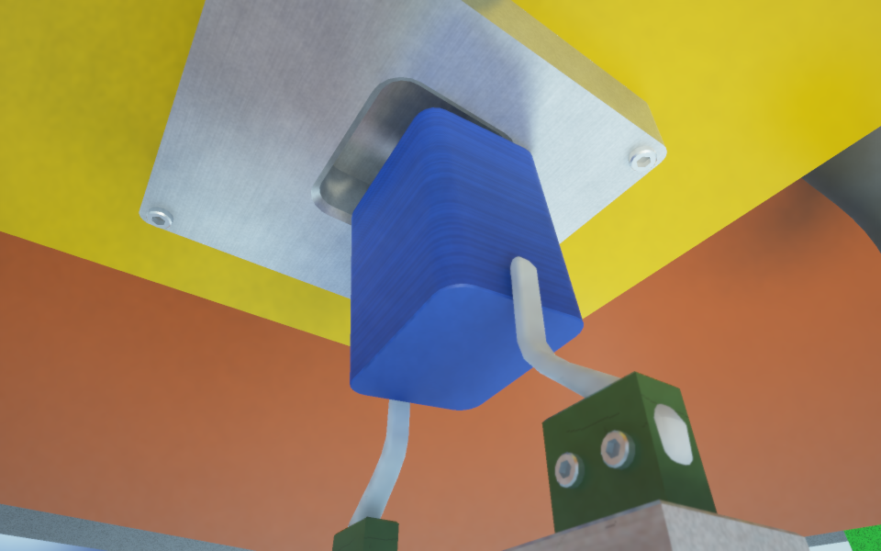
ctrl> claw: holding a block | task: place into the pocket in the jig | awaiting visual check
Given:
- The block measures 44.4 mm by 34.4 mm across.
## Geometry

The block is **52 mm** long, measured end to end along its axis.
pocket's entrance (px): (409, 177)
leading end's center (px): (439, 190)
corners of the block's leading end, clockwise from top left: (425, 99), (541, 155), (449, 256), (345, 222)
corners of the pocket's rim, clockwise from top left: (393, 75), (519, 150), (421, 251), (310, 202)
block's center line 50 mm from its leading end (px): (461, 353)
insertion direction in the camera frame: [0.00, -0.78, 0.63]
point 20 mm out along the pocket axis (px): (406, 231)
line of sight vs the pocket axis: 40°
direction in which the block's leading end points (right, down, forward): [-0.10, -0.79, 0.61]
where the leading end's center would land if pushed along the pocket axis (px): (439, 184)

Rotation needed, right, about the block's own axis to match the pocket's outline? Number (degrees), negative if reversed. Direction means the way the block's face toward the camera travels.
2

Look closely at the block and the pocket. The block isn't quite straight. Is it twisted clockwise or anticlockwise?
anticlockwise

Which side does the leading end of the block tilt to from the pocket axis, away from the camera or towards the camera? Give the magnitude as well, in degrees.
towards, 1°

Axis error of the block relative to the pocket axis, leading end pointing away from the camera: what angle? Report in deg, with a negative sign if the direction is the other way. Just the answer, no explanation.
-1

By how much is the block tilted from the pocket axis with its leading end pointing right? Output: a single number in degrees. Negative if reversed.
-6

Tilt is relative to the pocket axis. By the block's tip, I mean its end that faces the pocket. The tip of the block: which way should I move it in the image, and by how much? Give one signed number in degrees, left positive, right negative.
-6°

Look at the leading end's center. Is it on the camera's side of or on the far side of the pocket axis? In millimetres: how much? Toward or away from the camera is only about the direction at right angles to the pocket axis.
far side, 1.8 mm

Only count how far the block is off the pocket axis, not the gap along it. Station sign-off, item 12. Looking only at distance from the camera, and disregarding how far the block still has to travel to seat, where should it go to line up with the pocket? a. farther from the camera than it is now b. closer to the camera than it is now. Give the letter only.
b
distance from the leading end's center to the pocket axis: 8.2 mm
